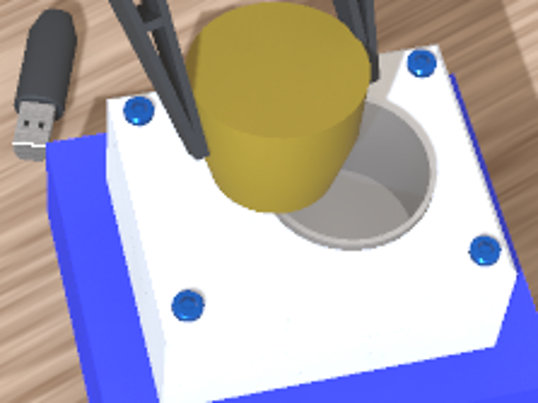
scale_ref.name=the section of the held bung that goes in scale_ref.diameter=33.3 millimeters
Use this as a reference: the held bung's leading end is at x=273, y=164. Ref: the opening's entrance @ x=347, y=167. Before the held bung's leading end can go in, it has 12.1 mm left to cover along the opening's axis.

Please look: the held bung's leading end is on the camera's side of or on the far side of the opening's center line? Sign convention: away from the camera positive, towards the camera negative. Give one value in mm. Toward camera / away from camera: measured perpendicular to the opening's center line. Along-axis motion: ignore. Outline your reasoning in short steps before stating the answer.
Leading end at x=273, y=164, opening at x=347, y=167
Gap along the axis ≈ 12.1 mm
Pushed straight in, it lands at x=269, y=196
Its miss has a component of 40.2 px towards the camera
Scale that way ≈ 4.17 px/mm
Offset = 40.2 / 4.17 = 9.6 mm
Answer: -9.6
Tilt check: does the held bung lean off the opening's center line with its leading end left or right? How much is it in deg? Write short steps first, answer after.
Leading end at x=273, y=164
20 mm back along its center line: x=276, y=97
If it were straight, that would be at x=280, y=109
The difference has a component of 5.6 px left
At about 5.2 px/mm, that's 5.6 / 5.2 = 1.1 mm
Its top leans asin(1.1 / 20) = 3° that way, so its leading end points right
Answer: right, 3°
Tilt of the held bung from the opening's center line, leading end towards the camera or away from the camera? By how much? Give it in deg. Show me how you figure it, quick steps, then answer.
Leading end at x=273, y=164
20 mm back along its center line: x=276, y=97
If it were straight, that would be at x=280, y=109
The difference has a component of 12.3 px away from the camera
At about 4.34 px/mm, that's 12.3 / 4.34 = 2.8 mm
Its top leans asin(2.8 / 20) = 8° that way, so its leading end points towards the camera
Answer: towards, 8°
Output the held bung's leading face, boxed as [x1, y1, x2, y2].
[210, 117, 335, 213]
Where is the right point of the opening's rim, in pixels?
x=429, y=180
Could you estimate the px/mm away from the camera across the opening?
4.1
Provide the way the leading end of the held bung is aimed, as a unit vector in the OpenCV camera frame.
[-0.03, 0.69, 0.72]
